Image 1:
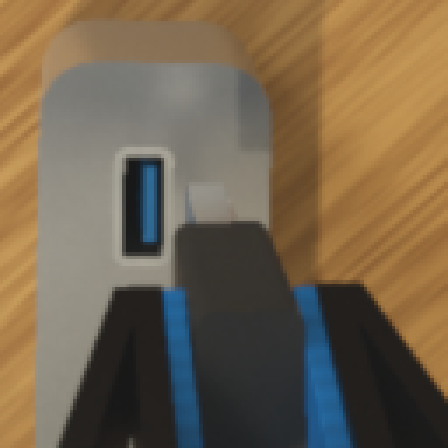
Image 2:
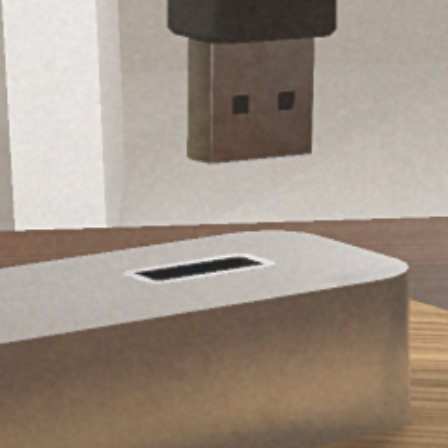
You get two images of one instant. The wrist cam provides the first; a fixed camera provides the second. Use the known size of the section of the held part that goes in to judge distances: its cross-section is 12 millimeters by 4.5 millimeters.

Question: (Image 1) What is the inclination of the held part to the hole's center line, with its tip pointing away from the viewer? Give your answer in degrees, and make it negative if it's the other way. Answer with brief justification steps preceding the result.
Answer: If it were straight, the held part would be seen about 28° from end-on
It's seen about 26° from end-on
Its tail end leans 28 - 26 = 2° toward the viewer, so its tip points away from the viewer
So: +2
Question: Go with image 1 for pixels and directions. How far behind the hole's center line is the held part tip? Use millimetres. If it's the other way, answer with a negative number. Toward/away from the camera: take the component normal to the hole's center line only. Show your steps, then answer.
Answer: Image 1: tip at (205, 235), hole at (143, 206)
Image 2: tip at (249, 157), hole at (199, 268)
Let g be the gap along the axis, d the offset away from image 1's camera, and s the offset to the right in image 1
s ≈ 6.7 mm
In image 1 it looks 3.8 mm out along the axis: 0.44 g + 0.9 d - 0.04 s = 3.8
In image 2 it looks 10.7 mm out along the axis: 0.98 g - 0.14 d - 0.16 s = 10.7
Solving: g = 11.8 mm, d = -1.3 mm
So: -1.3
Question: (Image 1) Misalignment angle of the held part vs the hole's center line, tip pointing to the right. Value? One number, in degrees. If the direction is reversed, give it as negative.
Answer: -2
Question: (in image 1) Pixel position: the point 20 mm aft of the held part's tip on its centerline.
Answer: (233, 329)
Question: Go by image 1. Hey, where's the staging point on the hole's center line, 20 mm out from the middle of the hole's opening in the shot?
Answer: (155, 295)
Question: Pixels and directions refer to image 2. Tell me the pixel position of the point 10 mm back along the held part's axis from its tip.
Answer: (251, 55)
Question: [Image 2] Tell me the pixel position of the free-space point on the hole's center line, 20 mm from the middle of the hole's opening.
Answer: (192, 70)
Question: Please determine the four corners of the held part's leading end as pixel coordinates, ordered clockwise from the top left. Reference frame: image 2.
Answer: (185, 159), (288, 148), (313, 156), (210, 166)
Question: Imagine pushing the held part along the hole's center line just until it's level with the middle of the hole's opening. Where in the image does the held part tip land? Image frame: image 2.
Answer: (253, 276)
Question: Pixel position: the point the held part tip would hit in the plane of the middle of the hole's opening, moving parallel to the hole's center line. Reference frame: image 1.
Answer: (195, 187)
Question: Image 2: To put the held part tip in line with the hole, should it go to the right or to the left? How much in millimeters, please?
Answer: 5.4 mm left
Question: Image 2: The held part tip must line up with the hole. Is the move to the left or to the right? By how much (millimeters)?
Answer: 5.4 mm left
